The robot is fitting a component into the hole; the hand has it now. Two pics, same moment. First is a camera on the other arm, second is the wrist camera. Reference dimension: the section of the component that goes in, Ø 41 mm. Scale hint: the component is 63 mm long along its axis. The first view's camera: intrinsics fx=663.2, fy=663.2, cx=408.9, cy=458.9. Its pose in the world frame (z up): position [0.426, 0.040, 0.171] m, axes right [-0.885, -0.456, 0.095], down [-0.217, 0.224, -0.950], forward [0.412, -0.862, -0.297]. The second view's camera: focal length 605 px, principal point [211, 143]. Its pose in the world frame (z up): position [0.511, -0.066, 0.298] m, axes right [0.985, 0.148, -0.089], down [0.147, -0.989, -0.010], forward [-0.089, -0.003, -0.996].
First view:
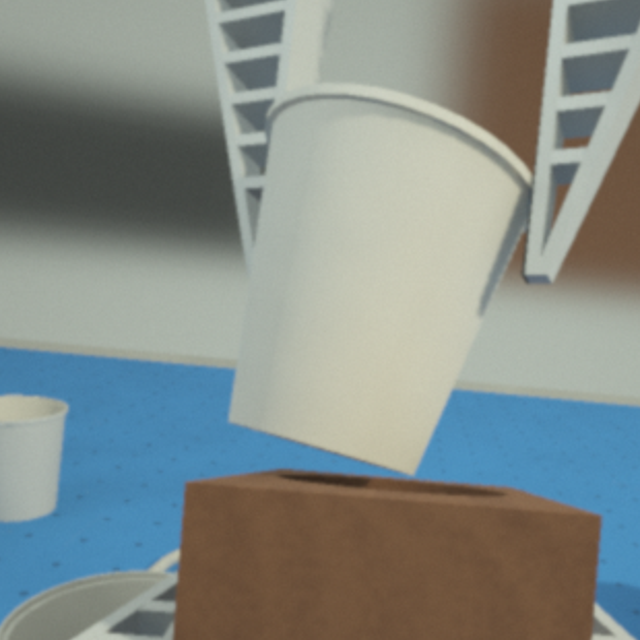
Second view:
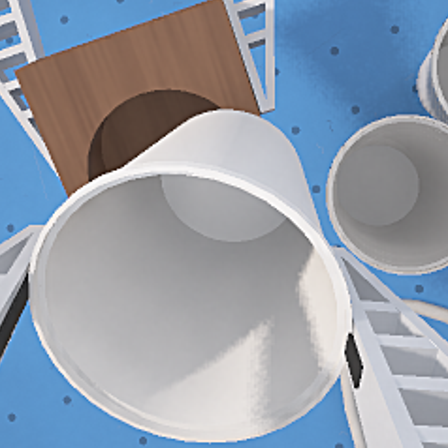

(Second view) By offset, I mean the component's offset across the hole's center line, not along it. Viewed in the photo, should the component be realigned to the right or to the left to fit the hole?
Left
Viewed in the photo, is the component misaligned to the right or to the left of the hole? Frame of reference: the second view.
Right
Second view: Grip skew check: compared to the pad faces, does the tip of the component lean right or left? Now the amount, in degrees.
Right, 9.0 degrees
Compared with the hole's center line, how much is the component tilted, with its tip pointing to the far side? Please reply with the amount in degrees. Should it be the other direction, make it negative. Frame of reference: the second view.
-6.0
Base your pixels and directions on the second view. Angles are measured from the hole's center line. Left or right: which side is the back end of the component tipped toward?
Left
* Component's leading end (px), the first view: [322, 449]
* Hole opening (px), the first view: [393, 484]
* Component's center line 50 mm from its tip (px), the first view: [387, 230]
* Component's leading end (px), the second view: [229, 179]
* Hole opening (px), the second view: [169, 169]
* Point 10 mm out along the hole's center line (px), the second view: [167, 180]
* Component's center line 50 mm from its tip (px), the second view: [196, 277]
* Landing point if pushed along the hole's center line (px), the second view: [228, 172]
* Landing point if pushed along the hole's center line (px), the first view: [320, 477]
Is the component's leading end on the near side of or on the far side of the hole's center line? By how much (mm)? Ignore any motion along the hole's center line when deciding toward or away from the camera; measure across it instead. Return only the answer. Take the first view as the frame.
Far side, 7.4 mm
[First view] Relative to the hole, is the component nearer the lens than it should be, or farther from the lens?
Farther
